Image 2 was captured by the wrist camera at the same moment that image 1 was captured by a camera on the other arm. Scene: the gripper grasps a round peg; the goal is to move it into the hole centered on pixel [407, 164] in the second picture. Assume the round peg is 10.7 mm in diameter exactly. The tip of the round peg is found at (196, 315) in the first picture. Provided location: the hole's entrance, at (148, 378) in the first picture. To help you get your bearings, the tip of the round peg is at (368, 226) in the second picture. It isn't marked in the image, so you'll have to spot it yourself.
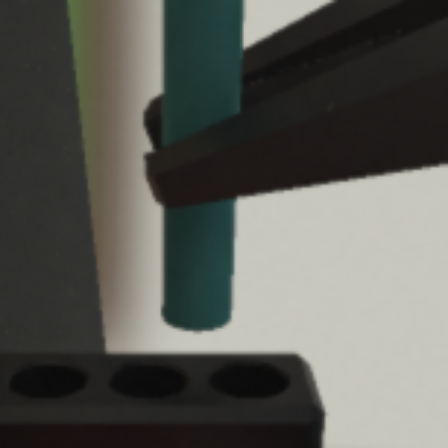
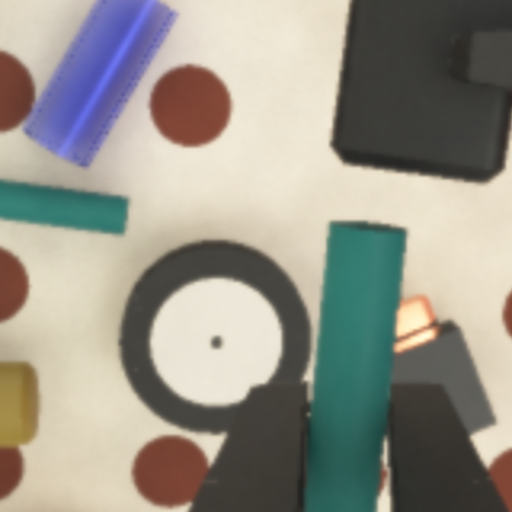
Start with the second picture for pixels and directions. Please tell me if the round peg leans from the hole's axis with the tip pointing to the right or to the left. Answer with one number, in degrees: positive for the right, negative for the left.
-2
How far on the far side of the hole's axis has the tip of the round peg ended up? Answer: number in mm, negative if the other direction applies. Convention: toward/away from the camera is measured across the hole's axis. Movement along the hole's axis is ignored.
-8
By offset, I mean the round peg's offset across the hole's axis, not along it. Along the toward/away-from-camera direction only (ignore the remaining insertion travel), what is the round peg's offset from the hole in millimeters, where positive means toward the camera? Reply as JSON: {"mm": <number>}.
{"mm": 8}
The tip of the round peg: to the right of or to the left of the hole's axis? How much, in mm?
left, 4 mm
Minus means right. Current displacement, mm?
4 mm
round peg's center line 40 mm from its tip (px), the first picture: (202, 48)
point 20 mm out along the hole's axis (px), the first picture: (148, 256)
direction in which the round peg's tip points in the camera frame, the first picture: [0.01, 0.87, 0.48]
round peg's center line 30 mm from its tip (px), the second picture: (346, 439)
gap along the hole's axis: 9 mm
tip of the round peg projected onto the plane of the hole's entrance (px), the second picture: (377, 162)
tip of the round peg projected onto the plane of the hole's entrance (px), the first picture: (195, 365)
